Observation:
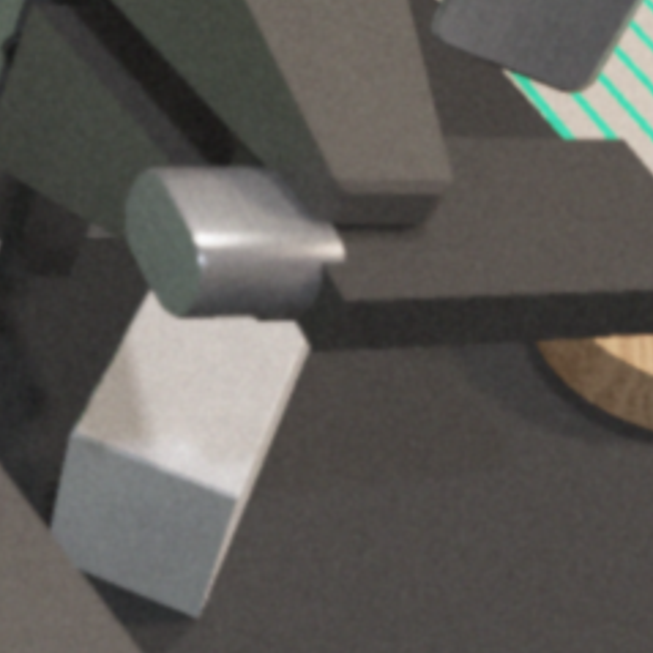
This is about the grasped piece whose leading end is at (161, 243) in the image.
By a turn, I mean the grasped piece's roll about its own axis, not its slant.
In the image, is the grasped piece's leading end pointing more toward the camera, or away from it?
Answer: toward
